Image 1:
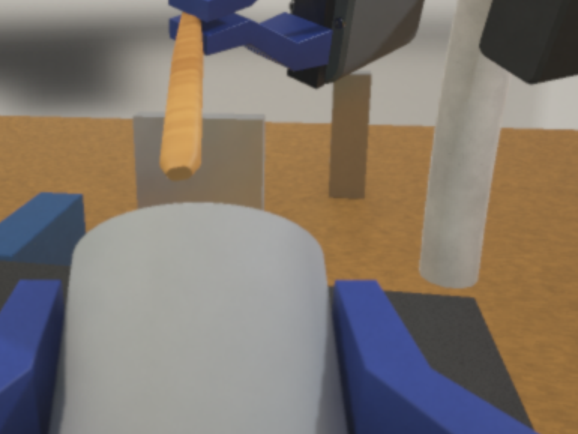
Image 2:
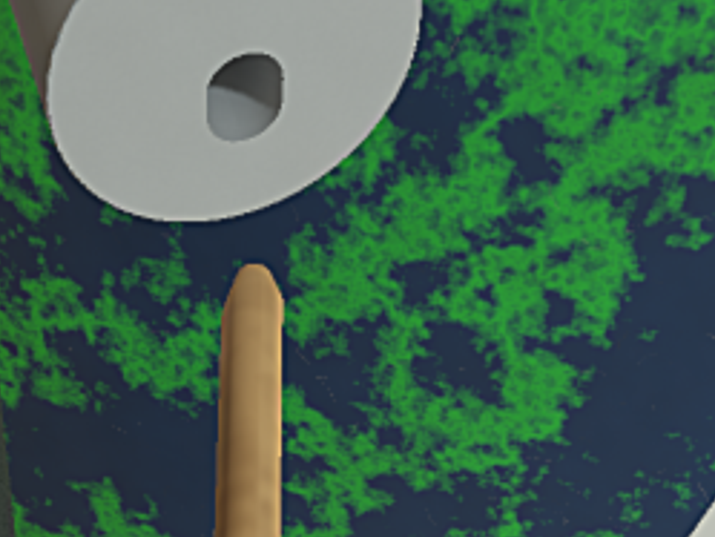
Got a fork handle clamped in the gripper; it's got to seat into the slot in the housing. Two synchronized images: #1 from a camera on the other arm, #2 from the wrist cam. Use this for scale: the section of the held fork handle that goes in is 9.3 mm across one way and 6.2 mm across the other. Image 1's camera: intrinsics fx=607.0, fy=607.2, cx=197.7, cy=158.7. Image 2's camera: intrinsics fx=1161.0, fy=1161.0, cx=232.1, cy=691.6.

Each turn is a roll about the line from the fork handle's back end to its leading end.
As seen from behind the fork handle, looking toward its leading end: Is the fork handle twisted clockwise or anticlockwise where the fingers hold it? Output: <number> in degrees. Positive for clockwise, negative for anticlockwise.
13
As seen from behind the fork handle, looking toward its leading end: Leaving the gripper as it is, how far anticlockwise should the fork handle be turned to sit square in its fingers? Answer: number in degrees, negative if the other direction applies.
13
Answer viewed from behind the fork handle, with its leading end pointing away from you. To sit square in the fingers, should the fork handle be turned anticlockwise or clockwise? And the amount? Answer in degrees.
anticlockwise, 13°
